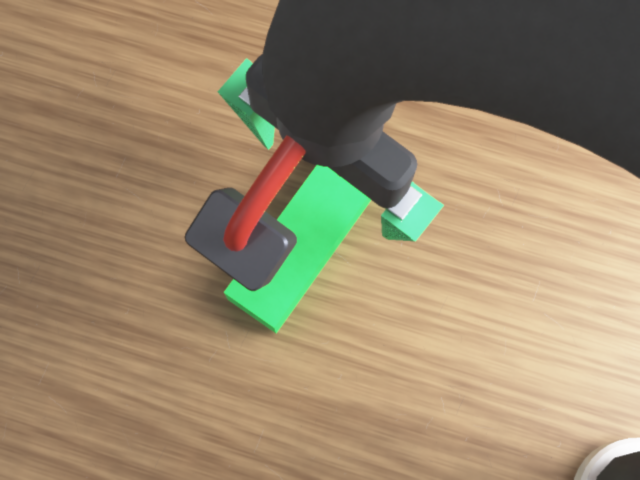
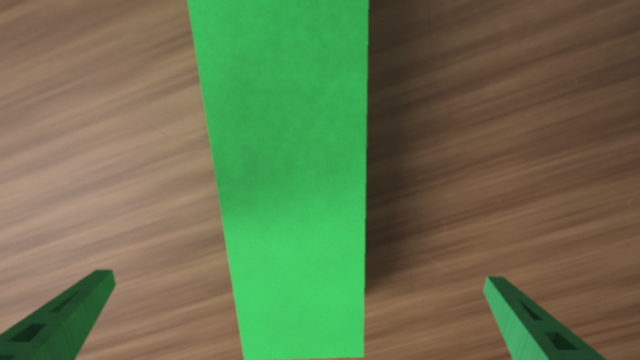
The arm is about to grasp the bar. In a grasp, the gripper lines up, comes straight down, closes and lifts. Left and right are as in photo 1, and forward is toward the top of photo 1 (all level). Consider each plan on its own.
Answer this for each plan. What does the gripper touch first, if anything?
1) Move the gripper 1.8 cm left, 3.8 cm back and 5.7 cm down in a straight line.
The table
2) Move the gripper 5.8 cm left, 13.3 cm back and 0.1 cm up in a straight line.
Nothing
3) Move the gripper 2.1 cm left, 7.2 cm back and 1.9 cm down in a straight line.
Nothing
